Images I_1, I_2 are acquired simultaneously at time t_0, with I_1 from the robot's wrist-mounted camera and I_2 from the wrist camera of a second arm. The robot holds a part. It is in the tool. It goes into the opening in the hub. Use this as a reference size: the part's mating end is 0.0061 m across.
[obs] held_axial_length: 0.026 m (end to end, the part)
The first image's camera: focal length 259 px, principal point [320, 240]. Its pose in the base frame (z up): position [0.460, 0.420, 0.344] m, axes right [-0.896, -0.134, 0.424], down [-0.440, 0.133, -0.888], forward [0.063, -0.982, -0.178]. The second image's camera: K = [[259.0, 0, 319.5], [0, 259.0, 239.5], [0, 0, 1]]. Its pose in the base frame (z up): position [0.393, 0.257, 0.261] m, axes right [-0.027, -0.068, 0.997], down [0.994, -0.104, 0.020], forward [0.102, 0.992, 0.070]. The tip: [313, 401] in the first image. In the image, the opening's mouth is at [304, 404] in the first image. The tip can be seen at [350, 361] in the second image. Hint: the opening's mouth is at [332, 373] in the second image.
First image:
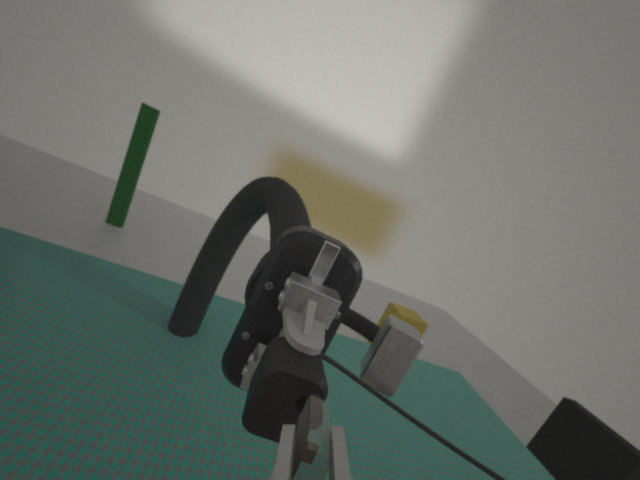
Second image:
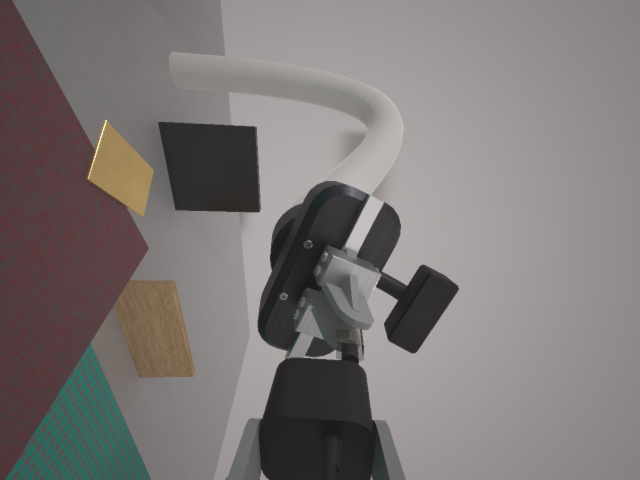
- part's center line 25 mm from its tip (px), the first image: [311, 467]
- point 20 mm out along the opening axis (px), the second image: [333, 333]
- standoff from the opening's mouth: 5.1 mm
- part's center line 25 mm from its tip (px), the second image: [349, 325]
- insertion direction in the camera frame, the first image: [-0.11, -0.11, 0.99]

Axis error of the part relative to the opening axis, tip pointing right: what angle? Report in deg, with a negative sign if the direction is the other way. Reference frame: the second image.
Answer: -1
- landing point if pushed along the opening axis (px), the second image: [350, 373]
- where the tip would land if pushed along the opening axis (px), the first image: [312, 391]
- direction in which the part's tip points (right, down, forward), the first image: [-0.01, -0.03, 1.00]
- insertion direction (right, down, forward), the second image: [-0.06, 0.31, -0.95]

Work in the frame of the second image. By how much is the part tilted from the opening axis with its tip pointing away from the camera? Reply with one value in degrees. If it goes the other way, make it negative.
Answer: -7

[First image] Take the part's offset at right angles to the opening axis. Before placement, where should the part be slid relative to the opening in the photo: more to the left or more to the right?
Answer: It should be slid more to the left.

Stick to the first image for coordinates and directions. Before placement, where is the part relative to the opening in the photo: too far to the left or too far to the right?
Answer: It's too far to the right.
